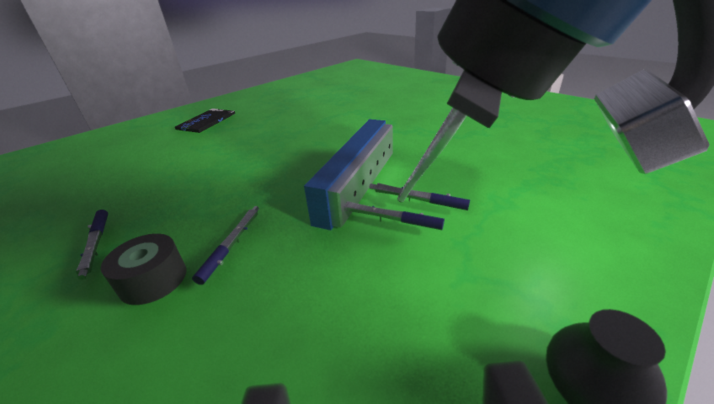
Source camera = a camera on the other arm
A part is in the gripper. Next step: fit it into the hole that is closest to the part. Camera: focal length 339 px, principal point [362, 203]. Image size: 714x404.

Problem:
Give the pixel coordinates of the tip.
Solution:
[370, 186]

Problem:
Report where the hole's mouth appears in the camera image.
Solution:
[363, 182]

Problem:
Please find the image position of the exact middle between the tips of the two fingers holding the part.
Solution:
[401, 196]

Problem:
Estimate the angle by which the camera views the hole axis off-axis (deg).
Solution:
70.4°

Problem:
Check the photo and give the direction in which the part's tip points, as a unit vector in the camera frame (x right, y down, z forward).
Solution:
[-0.93, -0.20, 0.30]

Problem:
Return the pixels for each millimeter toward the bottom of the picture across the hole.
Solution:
1.5

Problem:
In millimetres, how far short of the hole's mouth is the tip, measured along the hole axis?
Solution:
6.5 mm

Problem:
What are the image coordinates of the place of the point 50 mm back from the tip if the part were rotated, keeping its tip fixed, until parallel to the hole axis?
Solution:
[445, 198]

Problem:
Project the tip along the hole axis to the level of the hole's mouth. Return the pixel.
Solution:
[361, 184]

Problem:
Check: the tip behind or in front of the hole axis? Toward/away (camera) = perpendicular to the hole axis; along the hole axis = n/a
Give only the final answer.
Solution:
In front

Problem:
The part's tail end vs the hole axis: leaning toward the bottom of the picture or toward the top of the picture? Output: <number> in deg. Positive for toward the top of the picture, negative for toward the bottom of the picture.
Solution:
-1.6

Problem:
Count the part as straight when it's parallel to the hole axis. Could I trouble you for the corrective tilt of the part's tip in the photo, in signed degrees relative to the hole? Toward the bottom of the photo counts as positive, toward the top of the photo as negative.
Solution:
+1.6°

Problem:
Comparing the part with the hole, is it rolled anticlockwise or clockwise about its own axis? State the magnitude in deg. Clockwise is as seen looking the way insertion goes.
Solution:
Unclear from this view: somewhere between 54.0° clockwise and 28.0° anticlockwise. I'd look again from closer, or from another side.

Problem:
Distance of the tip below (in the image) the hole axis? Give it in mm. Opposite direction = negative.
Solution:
1.8

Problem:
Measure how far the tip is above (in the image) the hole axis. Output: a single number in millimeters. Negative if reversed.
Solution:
-1.8
